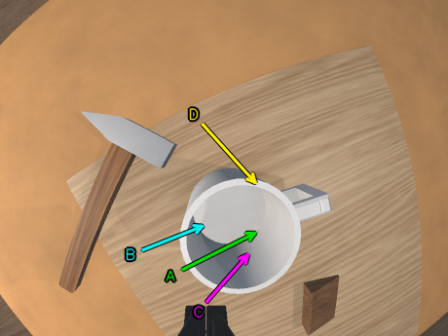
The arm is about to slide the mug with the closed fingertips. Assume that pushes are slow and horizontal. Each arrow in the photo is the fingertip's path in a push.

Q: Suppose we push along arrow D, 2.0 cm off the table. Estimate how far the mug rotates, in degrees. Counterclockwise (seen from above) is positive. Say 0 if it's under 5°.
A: -24
